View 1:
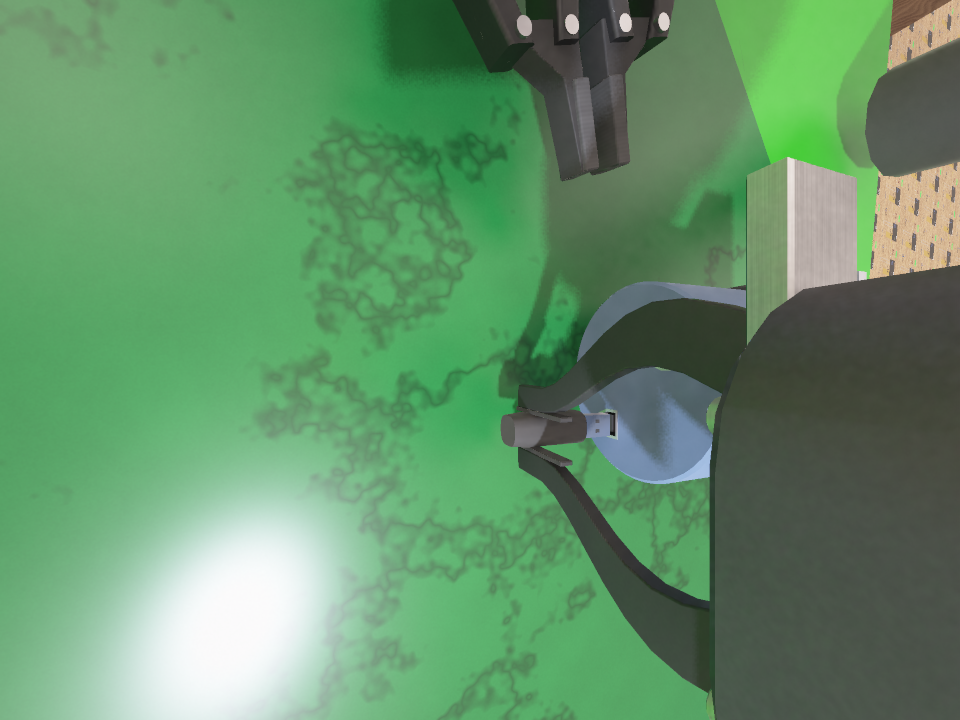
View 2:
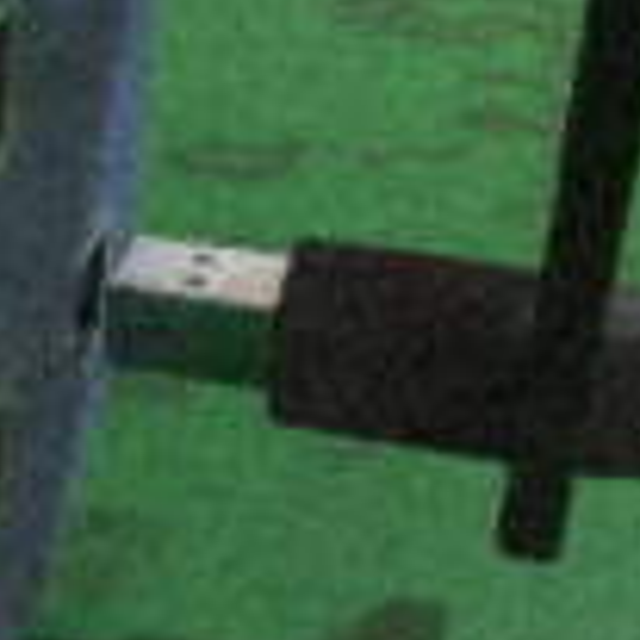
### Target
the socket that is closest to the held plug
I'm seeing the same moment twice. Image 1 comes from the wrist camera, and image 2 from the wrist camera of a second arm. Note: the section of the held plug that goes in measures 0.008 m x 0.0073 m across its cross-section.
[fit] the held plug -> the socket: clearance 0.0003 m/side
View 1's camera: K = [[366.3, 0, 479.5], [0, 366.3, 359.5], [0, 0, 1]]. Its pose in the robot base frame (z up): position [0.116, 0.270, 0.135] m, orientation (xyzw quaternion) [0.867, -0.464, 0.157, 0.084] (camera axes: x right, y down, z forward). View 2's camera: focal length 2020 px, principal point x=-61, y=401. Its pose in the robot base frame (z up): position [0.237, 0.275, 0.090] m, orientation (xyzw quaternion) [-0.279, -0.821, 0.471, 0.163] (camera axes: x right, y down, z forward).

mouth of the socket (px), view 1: x=608, y=423
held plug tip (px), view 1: x=603, y=423
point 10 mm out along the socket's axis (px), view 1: x=586, y=424
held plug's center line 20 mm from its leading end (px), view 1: x=557, y=426
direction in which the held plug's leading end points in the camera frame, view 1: [0.94, 0.00, 0.35]
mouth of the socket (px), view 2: x=88, y=299
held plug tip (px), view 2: x=118, y=304
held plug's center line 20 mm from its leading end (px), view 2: x=397, y=347
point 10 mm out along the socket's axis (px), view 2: x=224, y=320
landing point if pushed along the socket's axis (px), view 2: x=88, y=299
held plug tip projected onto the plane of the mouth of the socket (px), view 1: x=608, y=423
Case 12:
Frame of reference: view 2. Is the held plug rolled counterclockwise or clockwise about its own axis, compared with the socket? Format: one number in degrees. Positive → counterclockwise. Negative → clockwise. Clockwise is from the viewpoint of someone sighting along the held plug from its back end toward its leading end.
0
